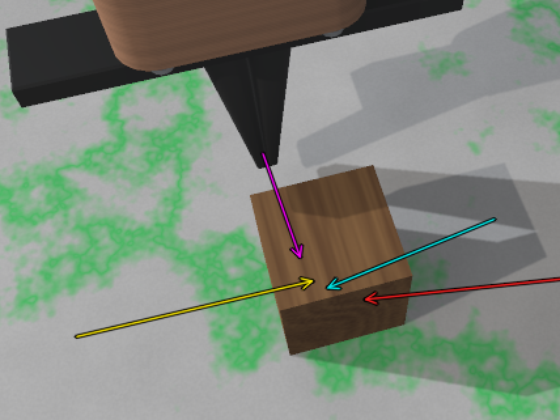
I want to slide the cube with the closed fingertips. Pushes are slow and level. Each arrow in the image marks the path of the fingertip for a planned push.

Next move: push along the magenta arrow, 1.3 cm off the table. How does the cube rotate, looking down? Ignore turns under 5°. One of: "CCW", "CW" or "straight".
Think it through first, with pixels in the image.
The push goes from (262, 153) to (300, 257).
In the image, it goes mostly down.
The center of mass is at (330, 262).
The push's line passes left of the center of mass.
Pushing down, left of the center of mass, turns it counterclockwise.
Answer: CCW
